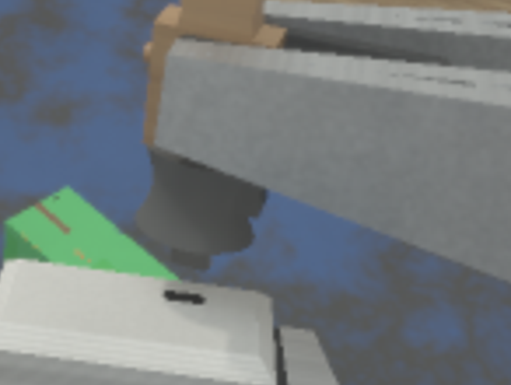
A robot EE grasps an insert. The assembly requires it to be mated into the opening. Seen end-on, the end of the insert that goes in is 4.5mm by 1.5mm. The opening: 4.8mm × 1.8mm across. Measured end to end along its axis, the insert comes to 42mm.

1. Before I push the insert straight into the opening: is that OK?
No. Roll the insert 14° anticlockwise, as seen from its back end. Then guide it straight in.
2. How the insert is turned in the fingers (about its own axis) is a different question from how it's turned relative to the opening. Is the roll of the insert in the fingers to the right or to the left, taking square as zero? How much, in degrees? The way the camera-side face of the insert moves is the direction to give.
Hard to tell from this view: probably between 13° left and 20° right. I'd look again from closer, or from another side.
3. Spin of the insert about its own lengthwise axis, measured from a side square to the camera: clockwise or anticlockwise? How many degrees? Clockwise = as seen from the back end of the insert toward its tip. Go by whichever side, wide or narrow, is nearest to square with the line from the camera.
Hard to tell from this view: somewhere between 28° clockwise and 5° anticlockwise. I'd look again from closer, or from another side.
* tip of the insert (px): [189, 263]
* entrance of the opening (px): [184, 297]
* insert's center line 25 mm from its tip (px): [218, 46]
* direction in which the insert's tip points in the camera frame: [-0.09, 0.87, 0.49]
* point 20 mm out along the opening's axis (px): [211, 133]
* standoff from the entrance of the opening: 4.4 mm
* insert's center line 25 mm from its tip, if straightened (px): [226, 44]
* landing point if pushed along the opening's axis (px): [184, 297]
